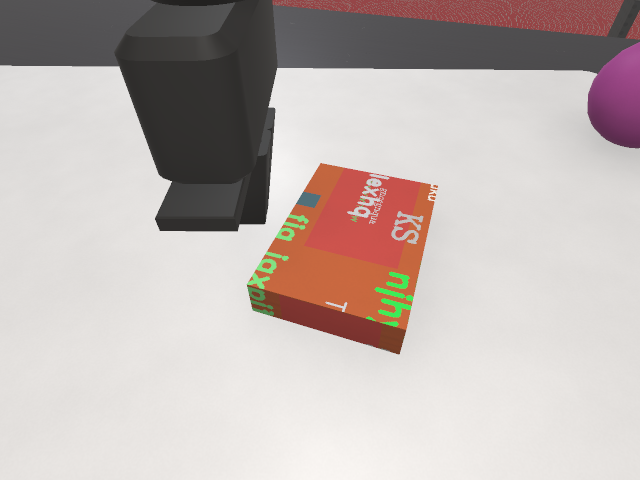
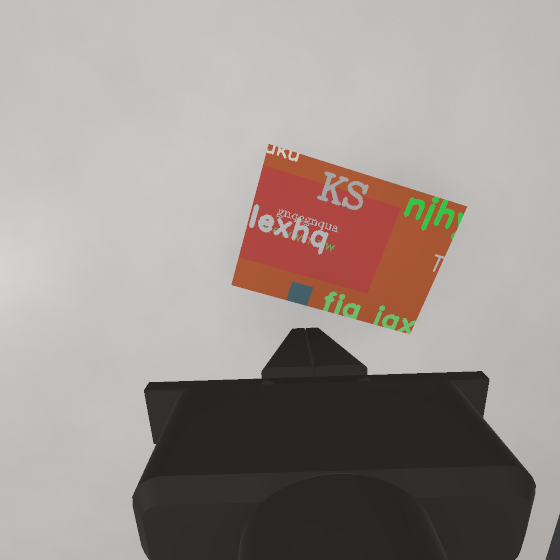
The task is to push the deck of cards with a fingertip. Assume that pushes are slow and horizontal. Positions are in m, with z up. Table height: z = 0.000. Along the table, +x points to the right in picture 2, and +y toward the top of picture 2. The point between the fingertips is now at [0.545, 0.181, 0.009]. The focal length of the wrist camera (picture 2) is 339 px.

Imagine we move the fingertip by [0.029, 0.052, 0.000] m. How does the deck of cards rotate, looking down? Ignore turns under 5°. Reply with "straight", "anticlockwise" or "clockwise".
anticlockwise
